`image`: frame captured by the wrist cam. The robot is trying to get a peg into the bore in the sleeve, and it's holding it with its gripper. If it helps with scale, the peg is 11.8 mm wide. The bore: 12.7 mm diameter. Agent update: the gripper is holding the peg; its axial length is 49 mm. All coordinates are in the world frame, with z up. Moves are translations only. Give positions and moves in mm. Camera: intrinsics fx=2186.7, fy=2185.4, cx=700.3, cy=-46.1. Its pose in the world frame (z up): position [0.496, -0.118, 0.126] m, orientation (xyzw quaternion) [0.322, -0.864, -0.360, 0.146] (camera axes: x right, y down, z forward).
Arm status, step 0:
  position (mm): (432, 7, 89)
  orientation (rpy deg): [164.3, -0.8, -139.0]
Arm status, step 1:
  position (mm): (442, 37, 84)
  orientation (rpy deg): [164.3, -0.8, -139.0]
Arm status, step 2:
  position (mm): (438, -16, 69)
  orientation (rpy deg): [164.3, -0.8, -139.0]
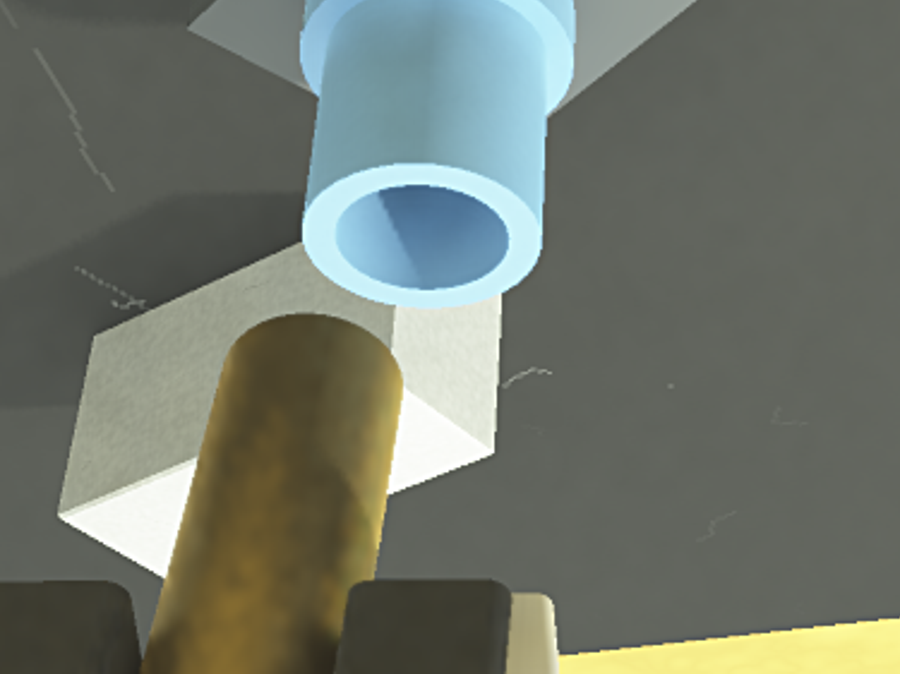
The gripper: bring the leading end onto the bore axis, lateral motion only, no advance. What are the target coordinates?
(429, -14, 69)

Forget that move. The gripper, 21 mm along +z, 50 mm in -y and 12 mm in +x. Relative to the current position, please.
(12, -50, 21)

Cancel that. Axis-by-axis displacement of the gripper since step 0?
(6, -23, -20)

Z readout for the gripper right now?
69 mm
